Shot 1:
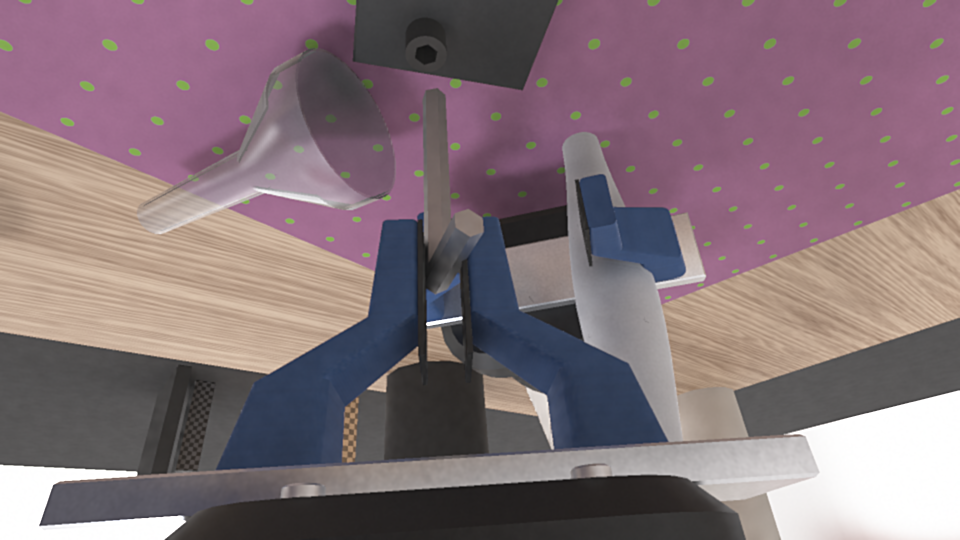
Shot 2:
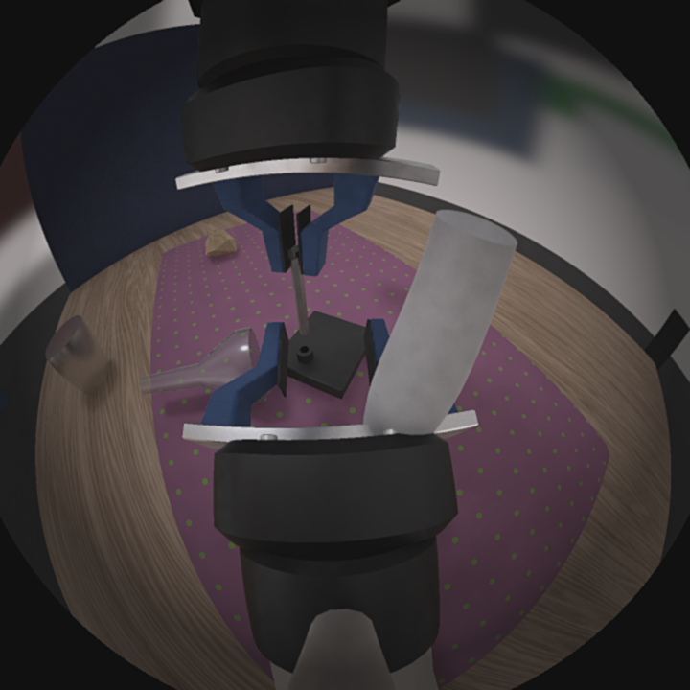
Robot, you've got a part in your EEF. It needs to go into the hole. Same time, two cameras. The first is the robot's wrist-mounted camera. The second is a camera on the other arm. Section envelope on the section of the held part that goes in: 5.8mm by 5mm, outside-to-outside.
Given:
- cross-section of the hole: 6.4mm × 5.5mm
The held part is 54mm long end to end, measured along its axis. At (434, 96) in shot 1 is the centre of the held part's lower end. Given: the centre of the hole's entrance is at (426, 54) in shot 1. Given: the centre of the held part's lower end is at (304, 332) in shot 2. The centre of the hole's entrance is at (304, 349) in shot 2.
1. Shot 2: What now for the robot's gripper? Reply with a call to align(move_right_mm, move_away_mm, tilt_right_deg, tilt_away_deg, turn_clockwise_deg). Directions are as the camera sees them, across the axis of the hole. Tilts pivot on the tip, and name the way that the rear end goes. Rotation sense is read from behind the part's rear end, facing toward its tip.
align(-1.5, 0.9, 0, 1, -6)
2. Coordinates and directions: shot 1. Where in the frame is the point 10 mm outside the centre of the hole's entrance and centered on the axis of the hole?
(426, 79)
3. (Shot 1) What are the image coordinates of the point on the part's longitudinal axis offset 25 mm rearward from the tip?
(436, 173)
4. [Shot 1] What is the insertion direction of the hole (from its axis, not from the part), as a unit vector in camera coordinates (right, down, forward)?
[-0.07, -0.85, 0.53]
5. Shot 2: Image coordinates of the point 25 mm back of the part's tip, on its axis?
(300, 297)
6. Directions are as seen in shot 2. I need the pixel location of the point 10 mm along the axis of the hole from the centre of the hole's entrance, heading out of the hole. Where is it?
(302, 338)
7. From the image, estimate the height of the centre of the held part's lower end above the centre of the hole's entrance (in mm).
16 mm
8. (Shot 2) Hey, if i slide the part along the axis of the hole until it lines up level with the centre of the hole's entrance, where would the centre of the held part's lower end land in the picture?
(306, 350)
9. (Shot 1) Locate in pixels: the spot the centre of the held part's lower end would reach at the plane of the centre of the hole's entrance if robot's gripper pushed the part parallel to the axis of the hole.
(432, 55)
